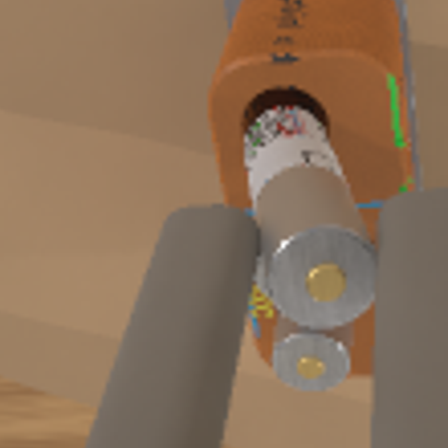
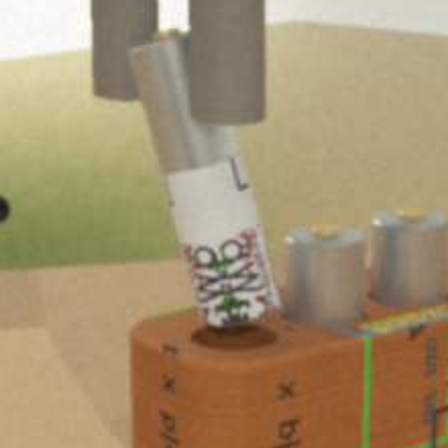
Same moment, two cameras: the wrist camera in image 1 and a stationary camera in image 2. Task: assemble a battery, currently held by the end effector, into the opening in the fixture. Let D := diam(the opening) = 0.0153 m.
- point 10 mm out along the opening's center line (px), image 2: (234, 282)
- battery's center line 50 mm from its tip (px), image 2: (167, 37)
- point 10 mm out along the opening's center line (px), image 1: (279, 156)
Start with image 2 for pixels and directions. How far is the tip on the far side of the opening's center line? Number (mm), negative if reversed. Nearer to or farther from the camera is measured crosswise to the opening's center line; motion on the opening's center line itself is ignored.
+1
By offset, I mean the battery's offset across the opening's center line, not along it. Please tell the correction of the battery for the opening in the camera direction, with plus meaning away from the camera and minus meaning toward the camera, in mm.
-1 mm
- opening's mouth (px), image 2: (234, 336)
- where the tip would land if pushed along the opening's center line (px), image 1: (287, 135)
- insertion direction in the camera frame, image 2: [0.03, 0.96, 0.28]
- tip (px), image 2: (241, 313)
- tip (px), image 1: (285, 146)
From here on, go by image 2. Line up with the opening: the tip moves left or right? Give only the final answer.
left
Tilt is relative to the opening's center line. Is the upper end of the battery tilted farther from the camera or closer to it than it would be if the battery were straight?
farther
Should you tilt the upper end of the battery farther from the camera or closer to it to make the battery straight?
closer
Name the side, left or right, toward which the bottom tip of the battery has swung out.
right
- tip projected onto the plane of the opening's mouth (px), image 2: (241, 334)
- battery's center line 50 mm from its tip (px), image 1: (325, 279)
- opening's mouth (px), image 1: (285, 126)
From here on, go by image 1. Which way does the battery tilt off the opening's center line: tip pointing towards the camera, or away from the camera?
away
